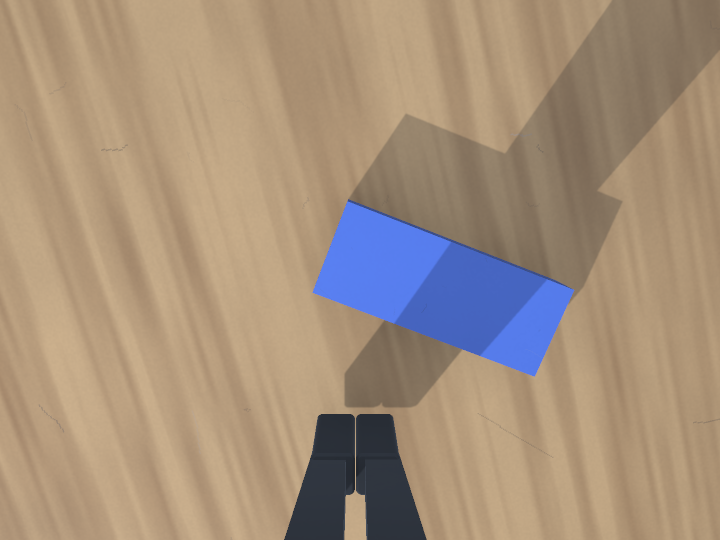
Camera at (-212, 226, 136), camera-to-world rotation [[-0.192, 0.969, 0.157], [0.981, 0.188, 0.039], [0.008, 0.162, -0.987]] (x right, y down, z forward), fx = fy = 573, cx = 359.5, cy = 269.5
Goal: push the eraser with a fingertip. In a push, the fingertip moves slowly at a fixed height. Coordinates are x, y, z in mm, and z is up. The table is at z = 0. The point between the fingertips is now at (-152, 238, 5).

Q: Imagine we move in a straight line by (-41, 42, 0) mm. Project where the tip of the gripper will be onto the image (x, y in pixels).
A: (565, 302)

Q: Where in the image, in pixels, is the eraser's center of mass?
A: (439, 286)

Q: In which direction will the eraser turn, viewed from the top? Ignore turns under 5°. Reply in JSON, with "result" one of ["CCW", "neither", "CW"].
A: {"result": "CCW"}
